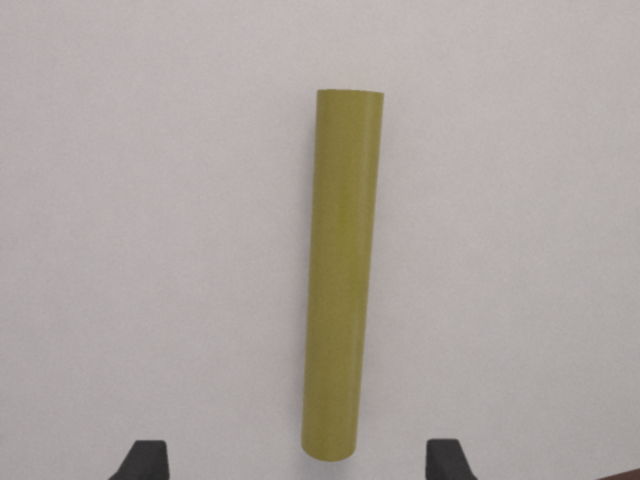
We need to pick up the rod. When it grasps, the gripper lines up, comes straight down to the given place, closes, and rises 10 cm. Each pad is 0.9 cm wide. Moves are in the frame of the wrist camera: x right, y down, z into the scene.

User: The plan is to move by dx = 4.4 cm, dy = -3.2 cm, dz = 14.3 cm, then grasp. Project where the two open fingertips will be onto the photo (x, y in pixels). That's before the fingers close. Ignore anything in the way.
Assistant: (330, 281) and (446, 280)

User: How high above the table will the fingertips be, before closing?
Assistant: 1.3 cm

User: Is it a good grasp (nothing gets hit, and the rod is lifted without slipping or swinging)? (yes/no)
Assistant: no
